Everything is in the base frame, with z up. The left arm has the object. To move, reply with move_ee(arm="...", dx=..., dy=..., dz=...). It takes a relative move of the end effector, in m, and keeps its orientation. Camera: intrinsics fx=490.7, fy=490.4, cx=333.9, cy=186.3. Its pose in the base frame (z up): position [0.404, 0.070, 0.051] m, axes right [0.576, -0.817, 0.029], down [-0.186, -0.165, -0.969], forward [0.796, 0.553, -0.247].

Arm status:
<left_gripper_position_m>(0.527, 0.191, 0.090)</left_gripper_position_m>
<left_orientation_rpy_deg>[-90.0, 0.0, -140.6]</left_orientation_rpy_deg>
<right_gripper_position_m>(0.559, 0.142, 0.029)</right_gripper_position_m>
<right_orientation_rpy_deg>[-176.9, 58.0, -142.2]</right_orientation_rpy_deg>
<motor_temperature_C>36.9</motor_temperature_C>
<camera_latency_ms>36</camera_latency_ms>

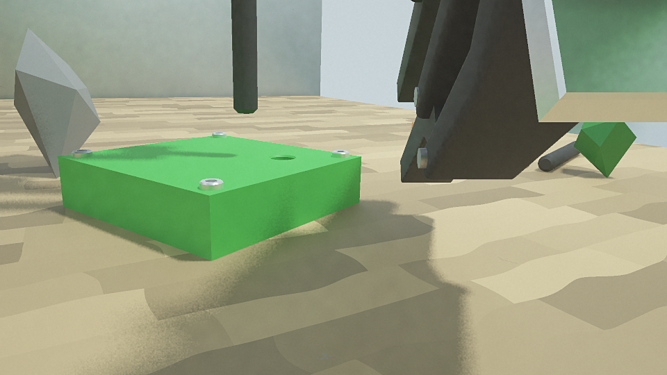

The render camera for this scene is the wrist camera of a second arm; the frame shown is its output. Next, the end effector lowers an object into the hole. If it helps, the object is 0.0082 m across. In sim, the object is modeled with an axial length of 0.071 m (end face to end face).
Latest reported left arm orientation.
[-90.0, 0.0, -140.6]
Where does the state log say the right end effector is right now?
(0.559, 0.142, 0.029)
